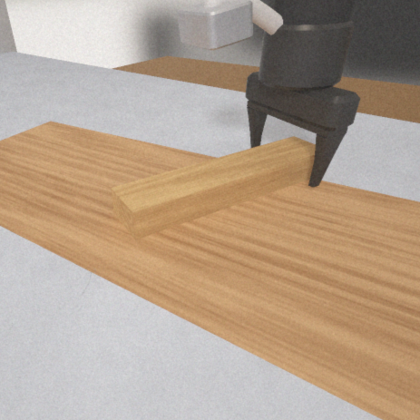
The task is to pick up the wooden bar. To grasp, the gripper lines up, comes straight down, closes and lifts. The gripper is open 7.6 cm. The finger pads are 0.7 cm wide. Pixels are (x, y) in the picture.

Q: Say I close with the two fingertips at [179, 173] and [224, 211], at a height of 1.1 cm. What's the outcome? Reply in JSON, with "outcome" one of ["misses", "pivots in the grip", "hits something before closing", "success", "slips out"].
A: {"outcome": "success"}
